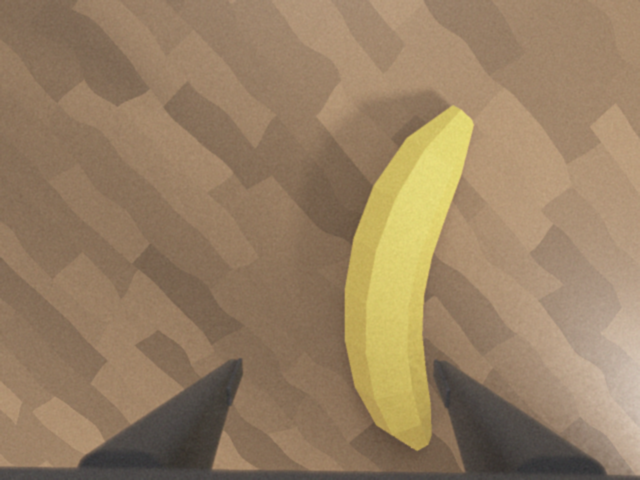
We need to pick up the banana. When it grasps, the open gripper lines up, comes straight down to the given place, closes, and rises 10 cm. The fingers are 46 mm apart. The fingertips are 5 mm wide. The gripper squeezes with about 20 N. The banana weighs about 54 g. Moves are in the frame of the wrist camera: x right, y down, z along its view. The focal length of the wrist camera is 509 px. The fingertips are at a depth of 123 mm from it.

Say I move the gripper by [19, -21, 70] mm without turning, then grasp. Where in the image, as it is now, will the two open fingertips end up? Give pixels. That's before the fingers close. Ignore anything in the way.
[320, 266] and [442, 266]

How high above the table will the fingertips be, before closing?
6 mm

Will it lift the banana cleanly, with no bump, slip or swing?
Yes.

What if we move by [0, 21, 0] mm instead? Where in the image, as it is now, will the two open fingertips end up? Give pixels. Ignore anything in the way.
[242, 450] and [433, 453]

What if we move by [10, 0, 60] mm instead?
[296, 325] and [424, 325]

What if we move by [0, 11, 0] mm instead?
[242, 412] and [433, 414]
